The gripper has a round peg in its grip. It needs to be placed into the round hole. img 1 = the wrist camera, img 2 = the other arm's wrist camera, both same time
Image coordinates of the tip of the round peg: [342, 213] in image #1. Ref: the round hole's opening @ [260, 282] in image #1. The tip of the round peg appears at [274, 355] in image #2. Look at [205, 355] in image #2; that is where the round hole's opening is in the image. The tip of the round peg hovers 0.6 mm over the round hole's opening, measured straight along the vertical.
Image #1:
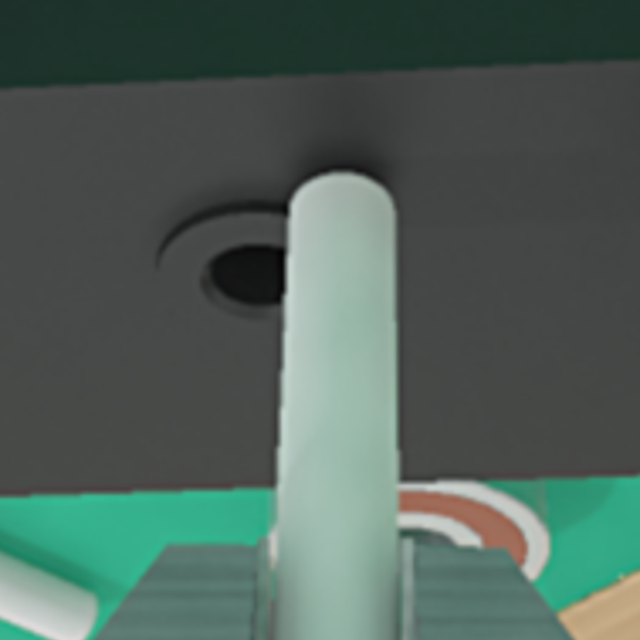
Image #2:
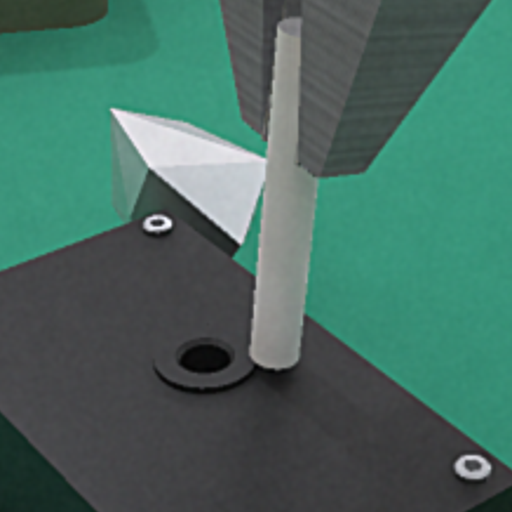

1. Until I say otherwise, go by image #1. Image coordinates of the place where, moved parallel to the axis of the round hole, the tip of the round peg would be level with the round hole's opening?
[342, 207]
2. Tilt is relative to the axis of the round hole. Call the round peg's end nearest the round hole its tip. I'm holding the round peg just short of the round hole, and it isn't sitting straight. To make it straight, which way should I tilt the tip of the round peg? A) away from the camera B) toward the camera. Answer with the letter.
B
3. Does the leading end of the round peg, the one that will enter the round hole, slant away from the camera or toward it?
away
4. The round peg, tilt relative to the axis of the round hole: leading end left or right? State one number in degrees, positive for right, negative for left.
0.6
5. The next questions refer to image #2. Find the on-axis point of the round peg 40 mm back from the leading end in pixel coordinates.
[297, 121]
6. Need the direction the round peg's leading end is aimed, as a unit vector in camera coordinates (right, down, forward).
[-0.09, 0.78, 0.62]
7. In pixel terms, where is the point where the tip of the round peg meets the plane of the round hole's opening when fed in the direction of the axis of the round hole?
[274, 357]
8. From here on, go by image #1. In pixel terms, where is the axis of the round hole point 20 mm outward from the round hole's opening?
[251, 490]
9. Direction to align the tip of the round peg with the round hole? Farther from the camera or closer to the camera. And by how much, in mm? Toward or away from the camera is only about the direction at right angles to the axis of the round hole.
farther, 9.4 mm
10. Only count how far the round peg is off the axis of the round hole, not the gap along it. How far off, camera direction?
9.4 mm too close to the camera.
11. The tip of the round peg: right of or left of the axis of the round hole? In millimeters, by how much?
right, 6.3 mm
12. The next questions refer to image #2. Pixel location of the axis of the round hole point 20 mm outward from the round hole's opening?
[200, 249]
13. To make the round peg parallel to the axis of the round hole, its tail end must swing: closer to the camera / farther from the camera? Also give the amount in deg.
closer, 3.3°
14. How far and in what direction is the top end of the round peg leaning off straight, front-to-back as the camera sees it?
3.3° away from the camera
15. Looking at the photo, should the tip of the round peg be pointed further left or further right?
It should be pointed further right.
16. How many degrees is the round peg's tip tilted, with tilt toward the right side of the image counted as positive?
-4.8°
